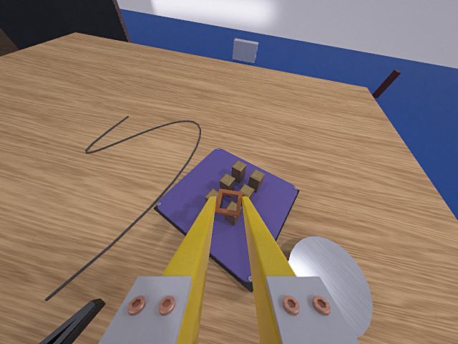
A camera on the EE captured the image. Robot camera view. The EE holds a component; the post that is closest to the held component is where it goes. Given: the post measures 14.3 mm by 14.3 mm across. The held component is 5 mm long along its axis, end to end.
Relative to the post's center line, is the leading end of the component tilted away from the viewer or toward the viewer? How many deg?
Hard to tell from this view: probably between 3° toward and 25° away. I'd look again from closer, or from another side.
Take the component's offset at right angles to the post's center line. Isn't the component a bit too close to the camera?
Yes
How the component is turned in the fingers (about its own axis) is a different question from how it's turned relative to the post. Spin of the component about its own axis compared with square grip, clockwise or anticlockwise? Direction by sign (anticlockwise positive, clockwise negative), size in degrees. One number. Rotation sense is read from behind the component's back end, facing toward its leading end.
-10
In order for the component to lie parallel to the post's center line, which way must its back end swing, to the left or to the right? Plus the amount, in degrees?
Can't tell exactly from this view: somewhere between 7° left and 21° right. I'd look again from closer, or from another side.
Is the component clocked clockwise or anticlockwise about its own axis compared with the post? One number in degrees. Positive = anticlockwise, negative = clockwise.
25
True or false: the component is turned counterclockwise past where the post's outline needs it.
True
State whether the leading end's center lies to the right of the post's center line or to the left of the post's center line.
left
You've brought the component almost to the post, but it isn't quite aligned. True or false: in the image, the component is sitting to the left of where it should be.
True
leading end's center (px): (228, 203)
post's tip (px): (233, 207)
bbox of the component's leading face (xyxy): [214, 190, 242, 217]
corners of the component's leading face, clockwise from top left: (219, 190), (242, 194), (239, 217), (214, 212)
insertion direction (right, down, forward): [-0.01, 0.61, 0.79]
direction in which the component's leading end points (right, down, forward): [0.00, 0.57, 0.82]
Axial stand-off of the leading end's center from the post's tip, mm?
Can't tell exactly from this far: about 22 to 39 mm. A closer look would help.
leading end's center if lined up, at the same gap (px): (234, 195)
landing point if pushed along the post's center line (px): (228, 214)
